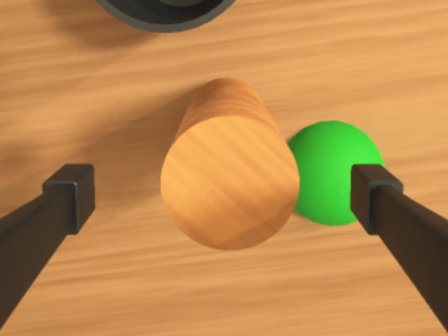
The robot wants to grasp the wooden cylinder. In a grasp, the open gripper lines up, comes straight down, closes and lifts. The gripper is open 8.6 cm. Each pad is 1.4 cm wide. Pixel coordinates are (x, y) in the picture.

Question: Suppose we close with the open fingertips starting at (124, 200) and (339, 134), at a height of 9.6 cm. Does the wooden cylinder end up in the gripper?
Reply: Yes
